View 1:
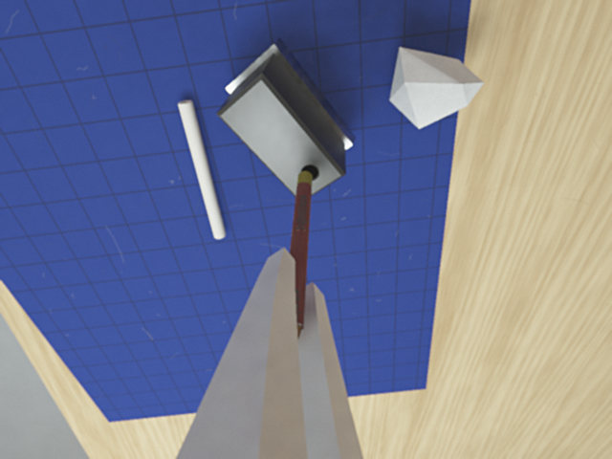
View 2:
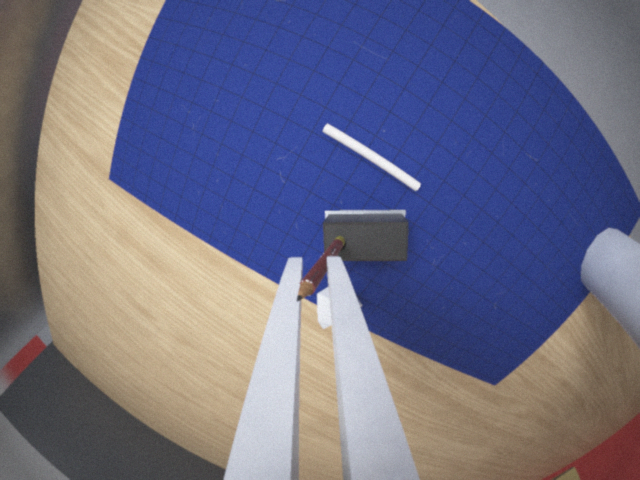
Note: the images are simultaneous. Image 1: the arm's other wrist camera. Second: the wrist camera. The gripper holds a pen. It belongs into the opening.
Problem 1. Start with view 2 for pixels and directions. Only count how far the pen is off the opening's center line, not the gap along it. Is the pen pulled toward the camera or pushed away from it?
pulled
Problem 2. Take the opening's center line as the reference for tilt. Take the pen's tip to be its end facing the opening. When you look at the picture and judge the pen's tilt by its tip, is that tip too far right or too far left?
The tip is too far right.
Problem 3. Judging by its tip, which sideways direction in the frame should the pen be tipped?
Left
